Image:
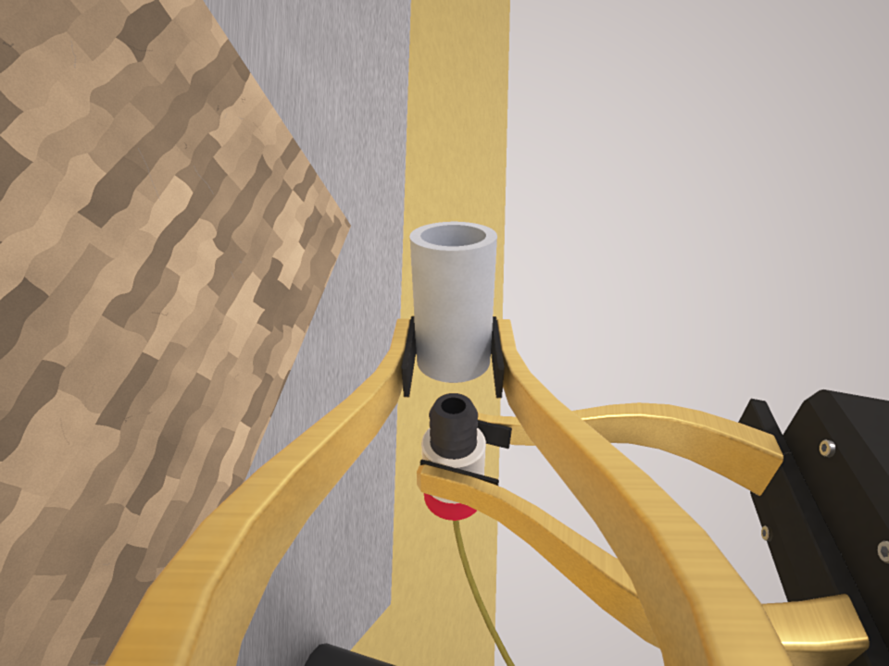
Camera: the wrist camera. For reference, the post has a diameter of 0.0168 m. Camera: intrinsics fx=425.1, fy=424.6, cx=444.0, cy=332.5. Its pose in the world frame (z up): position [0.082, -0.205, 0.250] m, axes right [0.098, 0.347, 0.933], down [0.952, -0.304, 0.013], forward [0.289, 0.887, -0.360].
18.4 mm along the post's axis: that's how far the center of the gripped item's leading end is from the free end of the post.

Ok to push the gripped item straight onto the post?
Yes. It's lined up and straight, so push it straight on.

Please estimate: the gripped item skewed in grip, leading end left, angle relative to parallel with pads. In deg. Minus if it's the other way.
0

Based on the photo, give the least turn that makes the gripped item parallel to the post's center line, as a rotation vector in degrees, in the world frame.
[0, 0, 0]

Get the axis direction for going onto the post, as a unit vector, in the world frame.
[0.96, 0.21, -0.17]

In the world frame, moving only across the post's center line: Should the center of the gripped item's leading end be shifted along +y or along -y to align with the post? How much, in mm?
0.0 mm

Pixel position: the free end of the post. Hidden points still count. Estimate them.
(453, 405)

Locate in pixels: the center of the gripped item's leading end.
(453, 360)

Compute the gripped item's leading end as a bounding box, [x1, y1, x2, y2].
[416, 341, 490, 383]

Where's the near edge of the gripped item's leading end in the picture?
(453, 383)

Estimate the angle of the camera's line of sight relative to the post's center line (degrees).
49

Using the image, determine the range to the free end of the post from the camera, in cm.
14.4 cm

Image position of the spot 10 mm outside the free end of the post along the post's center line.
(453, 381)

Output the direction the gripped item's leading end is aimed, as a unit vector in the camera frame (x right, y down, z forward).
[0.01, 0.85, 0.53]

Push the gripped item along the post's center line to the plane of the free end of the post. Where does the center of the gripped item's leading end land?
(453, 405)
